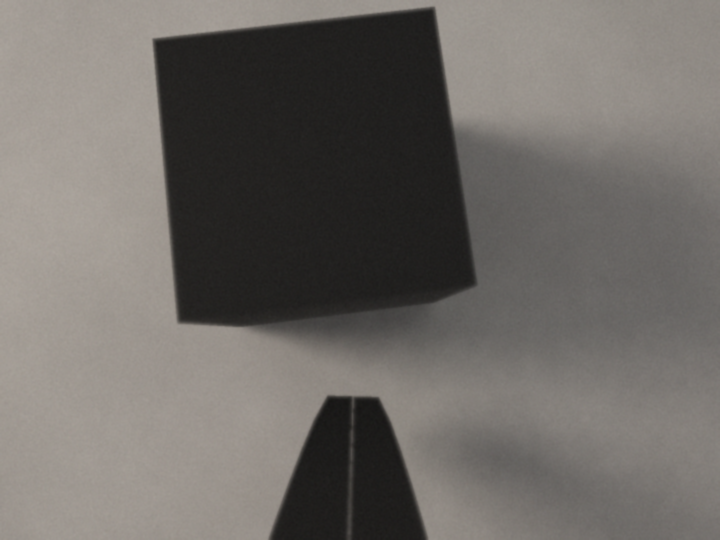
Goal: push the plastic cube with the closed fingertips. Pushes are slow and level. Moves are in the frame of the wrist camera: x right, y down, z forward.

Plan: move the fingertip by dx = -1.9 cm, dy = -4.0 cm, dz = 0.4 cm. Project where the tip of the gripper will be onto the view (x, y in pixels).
(273, 242)

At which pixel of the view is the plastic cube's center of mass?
(320, 195)

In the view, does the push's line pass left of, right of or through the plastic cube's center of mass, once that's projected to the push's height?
Left of it

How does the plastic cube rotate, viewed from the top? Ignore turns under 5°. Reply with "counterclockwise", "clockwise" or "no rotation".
clockwise
